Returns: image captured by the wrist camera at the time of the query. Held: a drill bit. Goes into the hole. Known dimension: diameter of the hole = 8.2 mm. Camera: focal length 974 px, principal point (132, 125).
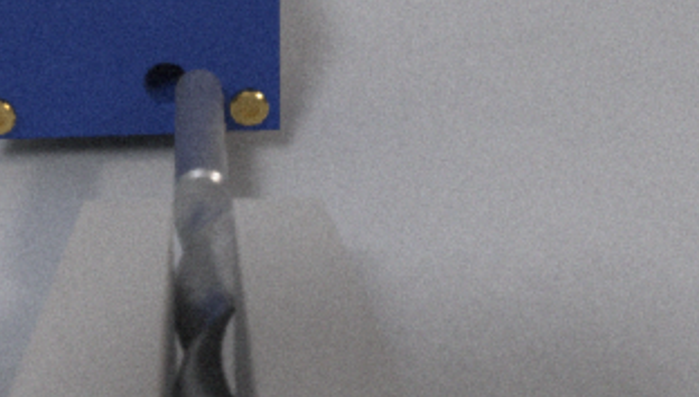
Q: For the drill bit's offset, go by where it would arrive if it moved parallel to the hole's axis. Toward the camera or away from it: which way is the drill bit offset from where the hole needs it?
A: Toward
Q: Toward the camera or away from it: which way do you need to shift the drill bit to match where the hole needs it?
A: Away
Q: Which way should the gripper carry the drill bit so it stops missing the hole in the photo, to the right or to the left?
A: It should carry it to the left.
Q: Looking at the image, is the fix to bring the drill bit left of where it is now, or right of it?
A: The fix is to bring it left.
